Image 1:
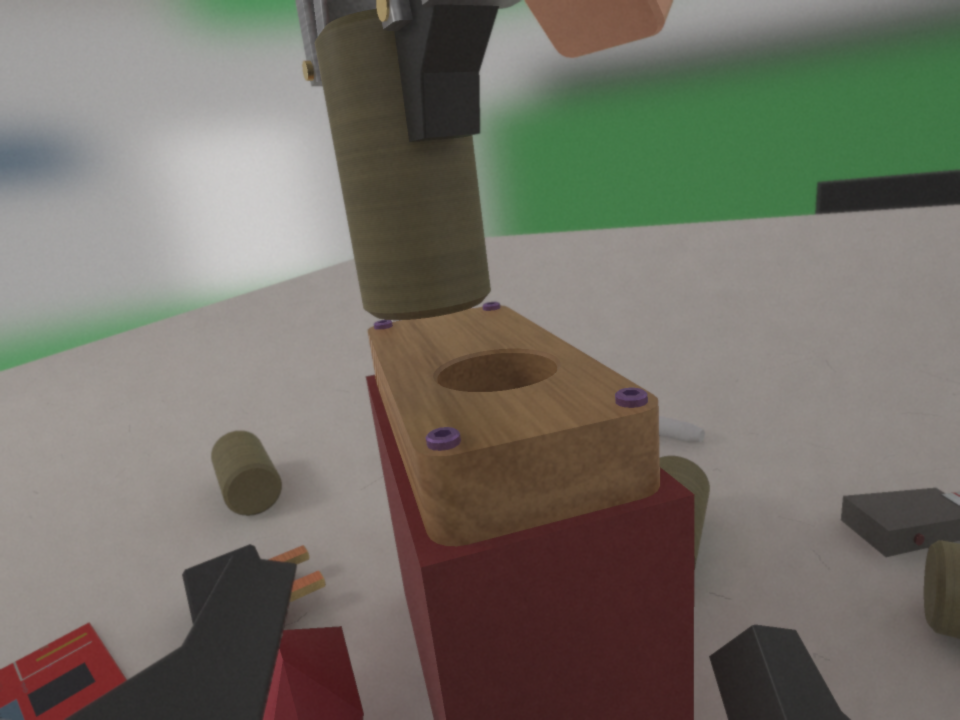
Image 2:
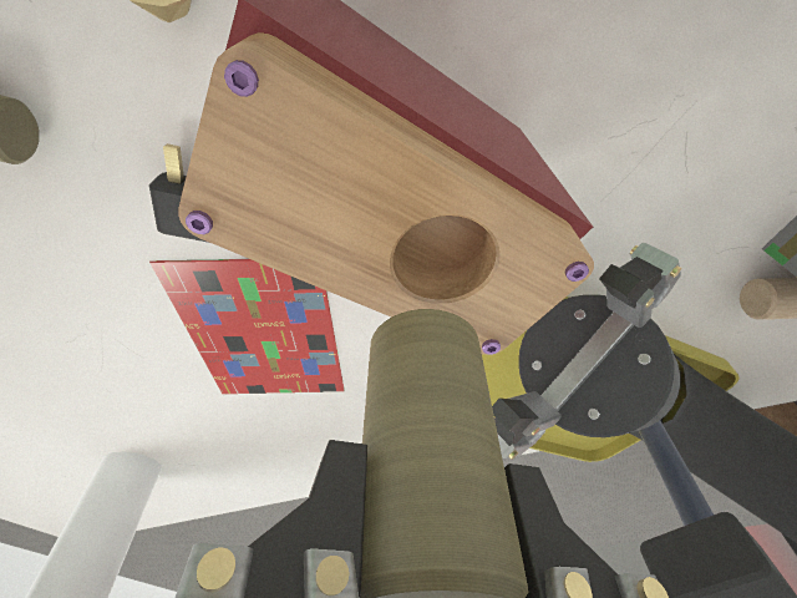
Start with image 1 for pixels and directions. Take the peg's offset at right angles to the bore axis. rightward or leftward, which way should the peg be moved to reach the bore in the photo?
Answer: rightward
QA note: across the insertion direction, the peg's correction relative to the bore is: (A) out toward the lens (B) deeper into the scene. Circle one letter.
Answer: B
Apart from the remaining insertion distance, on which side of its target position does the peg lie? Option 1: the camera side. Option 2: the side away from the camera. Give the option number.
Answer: 1
